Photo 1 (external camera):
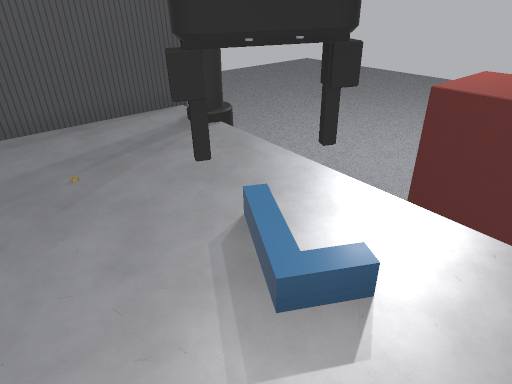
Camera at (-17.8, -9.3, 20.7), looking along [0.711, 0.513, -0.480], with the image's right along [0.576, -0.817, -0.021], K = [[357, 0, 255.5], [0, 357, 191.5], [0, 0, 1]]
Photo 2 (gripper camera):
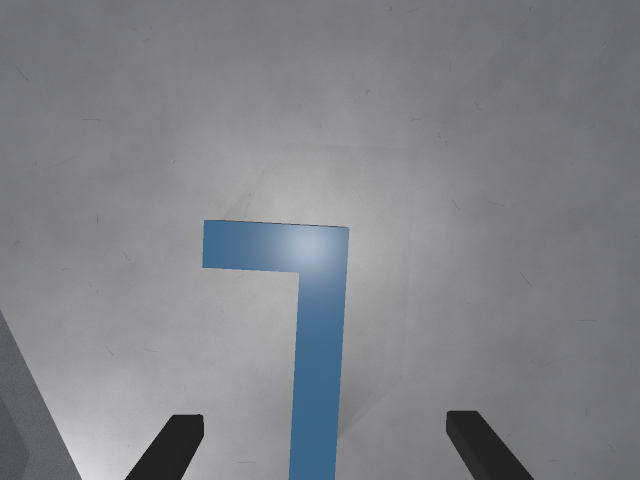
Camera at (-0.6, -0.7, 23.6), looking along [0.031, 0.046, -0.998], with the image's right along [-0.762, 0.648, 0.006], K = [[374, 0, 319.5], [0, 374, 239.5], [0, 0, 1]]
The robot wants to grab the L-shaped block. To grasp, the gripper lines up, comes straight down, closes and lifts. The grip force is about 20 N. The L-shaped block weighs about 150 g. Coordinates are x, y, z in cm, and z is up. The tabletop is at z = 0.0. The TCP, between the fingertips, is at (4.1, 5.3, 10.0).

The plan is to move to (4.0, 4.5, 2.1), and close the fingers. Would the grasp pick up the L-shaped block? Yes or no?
Yes

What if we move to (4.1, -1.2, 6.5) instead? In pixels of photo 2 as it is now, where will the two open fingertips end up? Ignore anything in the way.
(133, 278) and (329, 276)

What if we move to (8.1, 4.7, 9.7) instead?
(116, 474) and (351, 471)

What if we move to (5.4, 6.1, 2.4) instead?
(236, 376) and (392, 374)

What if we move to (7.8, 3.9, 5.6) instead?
(156, 402) and (339, 400)

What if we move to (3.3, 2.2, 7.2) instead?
(191, 326) and (394, 324)

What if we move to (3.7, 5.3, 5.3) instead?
(239, 368) and (419, 365)

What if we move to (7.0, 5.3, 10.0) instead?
(147, 472) and (386, 469)
